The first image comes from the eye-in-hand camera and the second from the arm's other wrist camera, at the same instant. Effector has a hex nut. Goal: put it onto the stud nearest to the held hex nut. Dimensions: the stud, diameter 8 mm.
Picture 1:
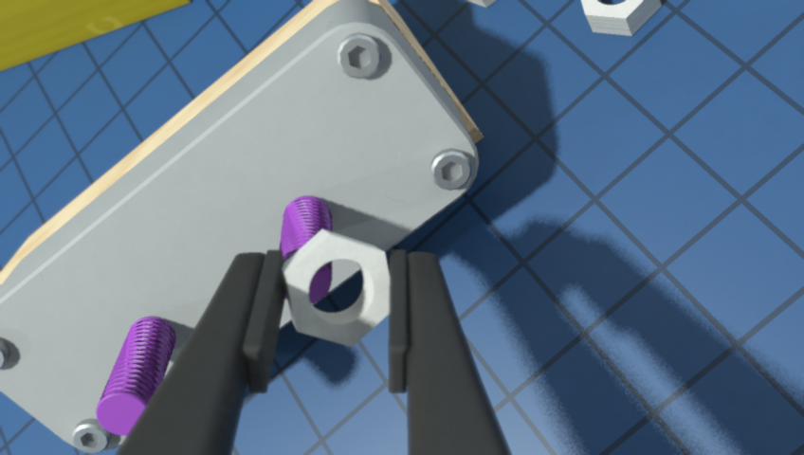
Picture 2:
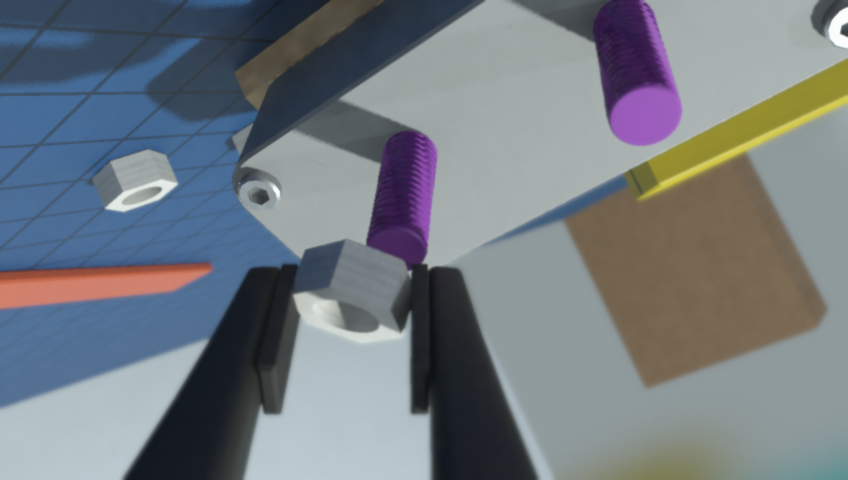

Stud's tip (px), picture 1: (303,281)
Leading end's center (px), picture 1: (332,282)
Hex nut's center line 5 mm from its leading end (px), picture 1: (339,288)
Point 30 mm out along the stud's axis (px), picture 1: (293,420)
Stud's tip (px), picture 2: (395,251)
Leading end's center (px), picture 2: (361,268)
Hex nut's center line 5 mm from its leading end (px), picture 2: (350,303)
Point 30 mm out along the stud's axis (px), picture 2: (365,453)
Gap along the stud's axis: 2.4 mm
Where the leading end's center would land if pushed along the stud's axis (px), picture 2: (364,255)
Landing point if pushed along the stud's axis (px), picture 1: (332,273)

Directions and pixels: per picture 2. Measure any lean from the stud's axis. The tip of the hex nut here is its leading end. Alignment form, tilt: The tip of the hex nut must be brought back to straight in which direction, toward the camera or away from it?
The tip must be brought back 20° away from the camera.

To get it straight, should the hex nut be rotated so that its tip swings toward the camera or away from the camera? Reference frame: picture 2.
Away from the camera

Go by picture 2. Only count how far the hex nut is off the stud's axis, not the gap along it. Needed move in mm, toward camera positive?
1.6 mm

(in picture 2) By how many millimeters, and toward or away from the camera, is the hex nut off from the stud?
1.6 mm away from the camera.

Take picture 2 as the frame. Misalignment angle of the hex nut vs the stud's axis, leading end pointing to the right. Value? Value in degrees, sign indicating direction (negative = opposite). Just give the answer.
7

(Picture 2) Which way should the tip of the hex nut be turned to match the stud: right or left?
Left

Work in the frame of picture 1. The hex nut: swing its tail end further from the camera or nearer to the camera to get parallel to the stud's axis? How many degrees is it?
19° further
